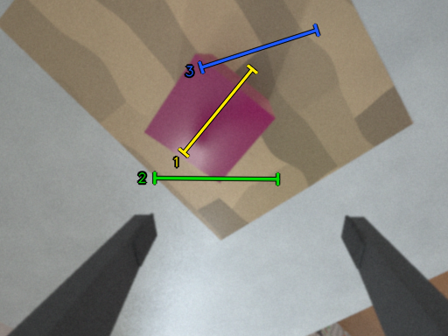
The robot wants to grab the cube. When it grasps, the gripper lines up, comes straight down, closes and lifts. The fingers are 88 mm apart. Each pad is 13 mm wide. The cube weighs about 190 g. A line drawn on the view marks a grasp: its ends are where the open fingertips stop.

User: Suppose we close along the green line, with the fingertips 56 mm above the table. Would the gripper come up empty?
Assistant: Yes.
